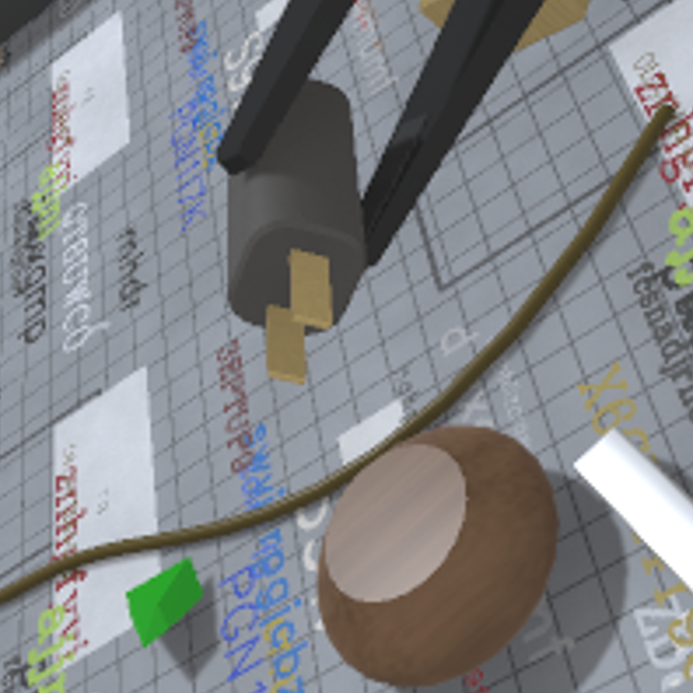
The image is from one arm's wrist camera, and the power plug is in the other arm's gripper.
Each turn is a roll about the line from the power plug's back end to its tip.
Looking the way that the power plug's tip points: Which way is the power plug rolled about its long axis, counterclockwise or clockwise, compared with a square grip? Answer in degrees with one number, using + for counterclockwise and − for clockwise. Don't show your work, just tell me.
-27

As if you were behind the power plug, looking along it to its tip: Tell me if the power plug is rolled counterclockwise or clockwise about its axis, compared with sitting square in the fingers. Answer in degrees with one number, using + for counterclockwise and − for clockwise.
-27
